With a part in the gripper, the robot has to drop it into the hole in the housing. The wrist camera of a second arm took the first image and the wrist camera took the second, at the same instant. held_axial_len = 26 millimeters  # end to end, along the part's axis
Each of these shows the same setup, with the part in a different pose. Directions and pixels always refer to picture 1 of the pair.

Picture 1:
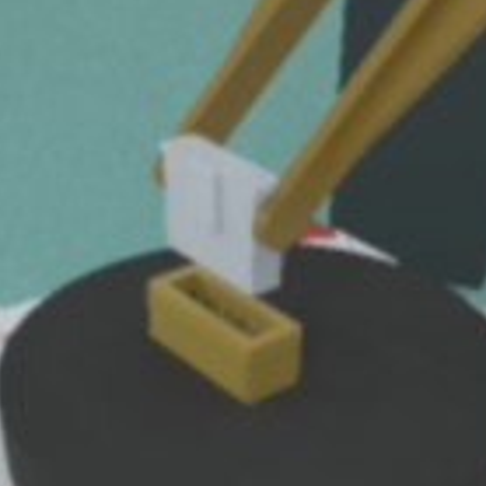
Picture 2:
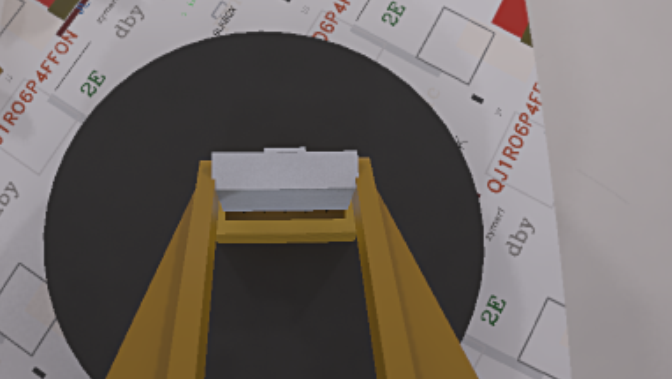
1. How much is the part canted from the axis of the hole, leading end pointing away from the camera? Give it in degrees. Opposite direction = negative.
0.0

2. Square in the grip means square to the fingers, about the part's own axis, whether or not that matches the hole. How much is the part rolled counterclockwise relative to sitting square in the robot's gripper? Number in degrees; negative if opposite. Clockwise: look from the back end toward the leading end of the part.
0.0

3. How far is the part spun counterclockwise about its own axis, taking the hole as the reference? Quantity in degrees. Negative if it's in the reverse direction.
0.0
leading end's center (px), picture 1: [221, 264]
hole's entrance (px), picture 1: [221, 303]
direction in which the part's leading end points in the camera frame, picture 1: [0.00, 0.76, 0.66]

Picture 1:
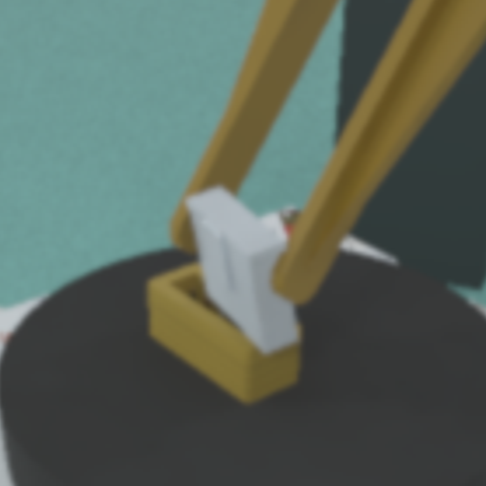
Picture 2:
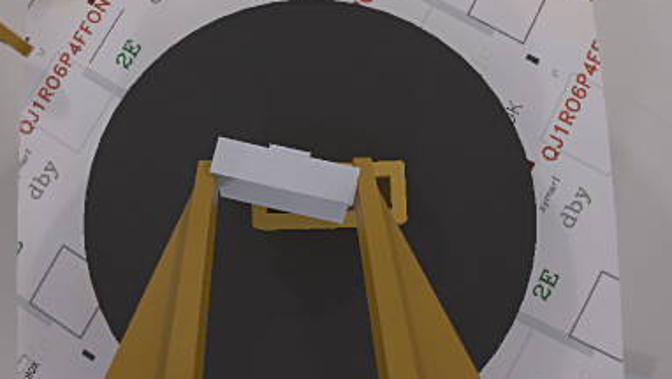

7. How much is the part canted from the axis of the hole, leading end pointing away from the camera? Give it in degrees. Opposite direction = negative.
+1.7

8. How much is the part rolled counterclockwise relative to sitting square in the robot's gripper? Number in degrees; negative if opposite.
-14.1

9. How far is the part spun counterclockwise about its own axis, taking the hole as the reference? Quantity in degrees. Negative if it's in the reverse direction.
-14.1
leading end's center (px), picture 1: [251, 316]
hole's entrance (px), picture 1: [221, 303]
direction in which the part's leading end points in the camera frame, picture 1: [0.18, 0.73, 0.66]

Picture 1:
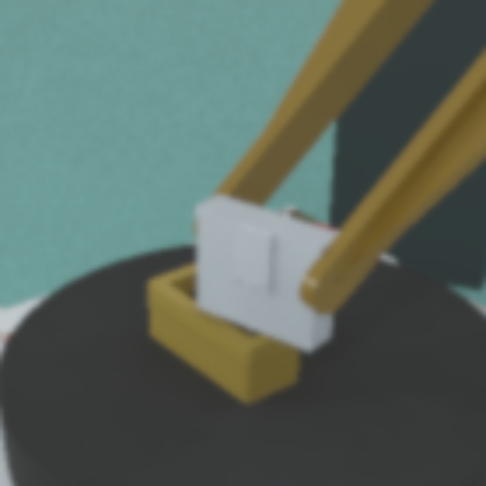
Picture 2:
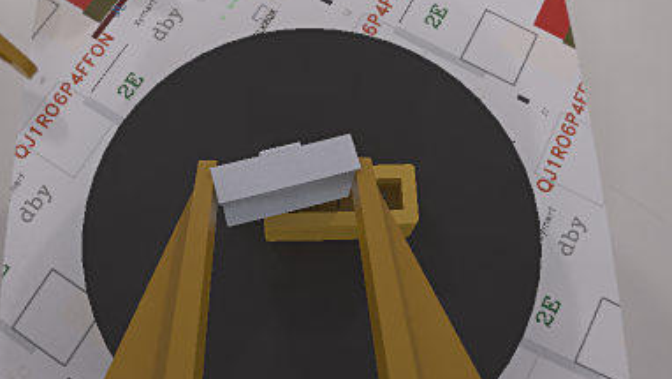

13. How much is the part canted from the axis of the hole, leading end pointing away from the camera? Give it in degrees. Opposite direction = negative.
-1.9

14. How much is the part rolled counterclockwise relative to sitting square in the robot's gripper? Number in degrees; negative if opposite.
+14.0

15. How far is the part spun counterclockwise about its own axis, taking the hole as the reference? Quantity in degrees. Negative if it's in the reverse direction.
+14.0
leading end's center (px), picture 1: [262, 323]
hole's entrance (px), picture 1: [221, 303]
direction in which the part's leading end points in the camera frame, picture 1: [-0.02, 0.78, 0.63]

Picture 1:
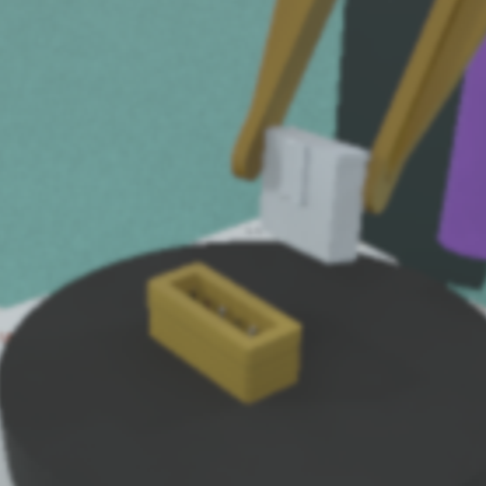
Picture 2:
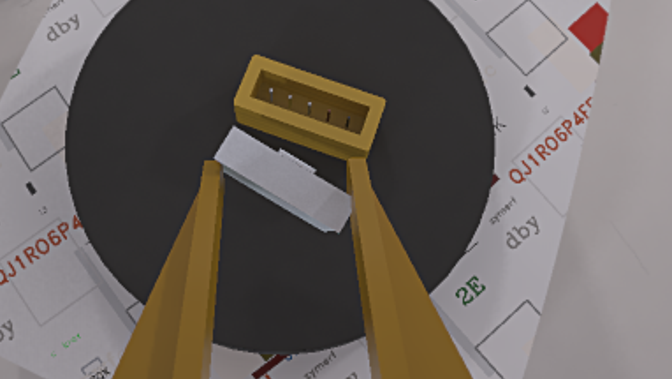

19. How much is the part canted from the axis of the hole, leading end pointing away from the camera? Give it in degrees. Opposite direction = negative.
-11.2

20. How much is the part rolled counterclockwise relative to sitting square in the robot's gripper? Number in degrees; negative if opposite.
-31.7

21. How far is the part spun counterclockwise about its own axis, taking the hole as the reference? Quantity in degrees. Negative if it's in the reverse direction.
-10.0
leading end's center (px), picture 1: [306, 244]
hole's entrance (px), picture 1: [221, 303]
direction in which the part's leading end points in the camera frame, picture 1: [-0.03, 0.87, 0.50]
